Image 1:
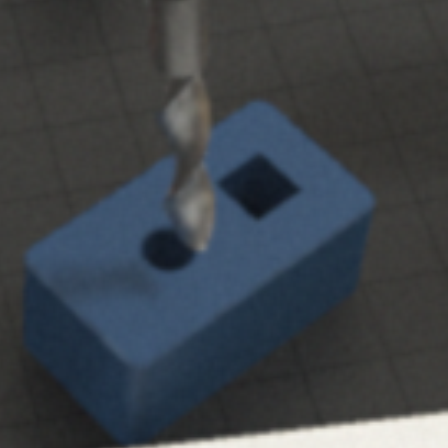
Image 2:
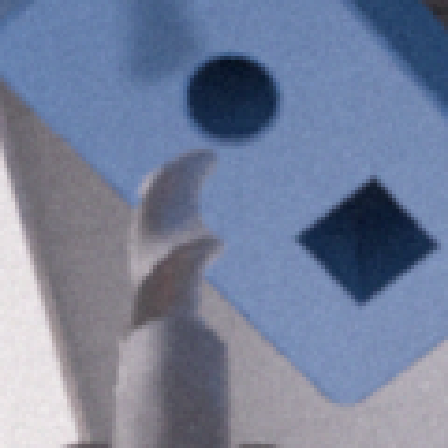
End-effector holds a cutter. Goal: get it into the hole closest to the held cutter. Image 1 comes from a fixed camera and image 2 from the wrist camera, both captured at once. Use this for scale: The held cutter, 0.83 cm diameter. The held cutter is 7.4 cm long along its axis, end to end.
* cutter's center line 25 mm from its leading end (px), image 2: (176, 282)
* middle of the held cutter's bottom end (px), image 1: (190, 233)
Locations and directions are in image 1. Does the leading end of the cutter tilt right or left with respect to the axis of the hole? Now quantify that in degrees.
5.9° right
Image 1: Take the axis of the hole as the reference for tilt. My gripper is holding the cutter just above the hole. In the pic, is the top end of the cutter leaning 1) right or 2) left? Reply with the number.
2
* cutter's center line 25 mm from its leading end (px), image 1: (184, 129)
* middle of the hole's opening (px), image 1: (168, 247)
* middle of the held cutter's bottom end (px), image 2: (179, 176)
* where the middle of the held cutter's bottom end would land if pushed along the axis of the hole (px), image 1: (185, 271)
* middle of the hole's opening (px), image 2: (231, 100)
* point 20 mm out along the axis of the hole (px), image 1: (175, 171)
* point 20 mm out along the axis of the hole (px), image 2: (229, 195)
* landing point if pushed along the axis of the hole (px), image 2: (182, 127)
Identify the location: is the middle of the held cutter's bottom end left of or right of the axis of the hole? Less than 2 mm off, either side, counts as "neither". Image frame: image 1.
right
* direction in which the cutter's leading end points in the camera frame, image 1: [0.08, 0.59, 0.80]
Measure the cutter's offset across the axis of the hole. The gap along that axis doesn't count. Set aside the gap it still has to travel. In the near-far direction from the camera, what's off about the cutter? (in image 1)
It's too near the camera.
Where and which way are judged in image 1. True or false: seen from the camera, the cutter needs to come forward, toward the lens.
False
